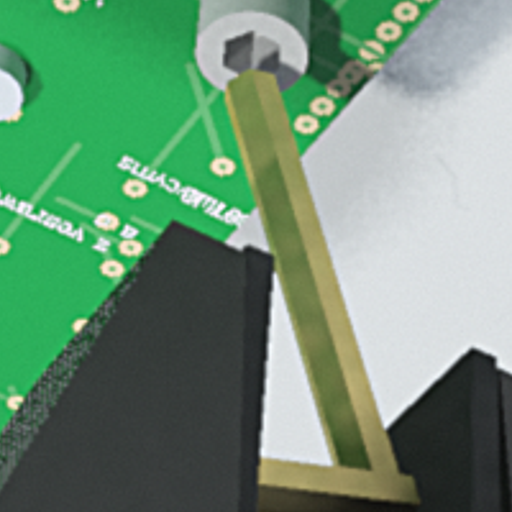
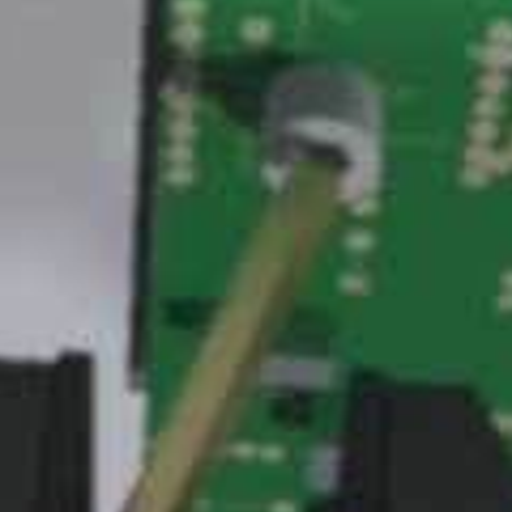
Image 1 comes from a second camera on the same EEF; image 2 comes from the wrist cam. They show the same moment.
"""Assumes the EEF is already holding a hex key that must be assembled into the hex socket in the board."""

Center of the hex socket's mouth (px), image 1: (251, 55)
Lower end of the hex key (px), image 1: (249, 85)
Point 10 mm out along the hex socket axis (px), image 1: (244, 152)
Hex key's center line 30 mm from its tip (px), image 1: (357, 444)
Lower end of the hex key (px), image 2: (315, 179)
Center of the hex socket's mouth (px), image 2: (320, 162)
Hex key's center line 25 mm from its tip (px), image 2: (180, 464)
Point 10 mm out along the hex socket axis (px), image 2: (317, 272)
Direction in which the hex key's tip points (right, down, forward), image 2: [0.30, -0.71, 0.63]
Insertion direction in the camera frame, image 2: [0.01, -0.75, 0.66]
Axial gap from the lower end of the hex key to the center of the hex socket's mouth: 2.3 mm
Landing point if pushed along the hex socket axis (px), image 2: (316, 154)
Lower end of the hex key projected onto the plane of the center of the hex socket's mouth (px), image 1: (250, 63)

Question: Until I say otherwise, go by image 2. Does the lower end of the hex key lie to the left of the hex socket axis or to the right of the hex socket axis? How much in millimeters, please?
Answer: Left, 0.3 mm

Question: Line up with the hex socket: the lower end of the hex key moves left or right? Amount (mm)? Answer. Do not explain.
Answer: Right, 0.3 mm

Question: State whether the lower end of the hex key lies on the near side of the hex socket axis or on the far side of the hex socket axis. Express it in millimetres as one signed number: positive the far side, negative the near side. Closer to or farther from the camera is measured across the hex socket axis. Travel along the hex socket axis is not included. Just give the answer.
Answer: -0.7

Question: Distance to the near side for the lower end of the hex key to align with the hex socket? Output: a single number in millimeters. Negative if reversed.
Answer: -0.7

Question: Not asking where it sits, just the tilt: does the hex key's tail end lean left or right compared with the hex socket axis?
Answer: Left

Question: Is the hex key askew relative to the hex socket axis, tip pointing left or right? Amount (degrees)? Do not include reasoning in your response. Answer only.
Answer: Right, 17 degrees

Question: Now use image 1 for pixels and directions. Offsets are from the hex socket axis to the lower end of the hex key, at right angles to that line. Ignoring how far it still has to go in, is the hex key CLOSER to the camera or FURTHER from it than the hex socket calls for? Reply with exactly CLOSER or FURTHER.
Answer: FURTHER

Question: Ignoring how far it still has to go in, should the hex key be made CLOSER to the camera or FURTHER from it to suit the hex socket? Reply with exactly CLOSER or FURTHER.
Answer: CLOSER

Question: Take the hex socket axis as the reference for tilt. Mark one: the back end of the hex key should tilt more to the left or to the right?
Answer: left

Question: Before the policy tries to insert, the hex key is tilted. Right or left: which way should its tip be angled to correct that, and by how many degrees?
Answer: Right, 16 degrees
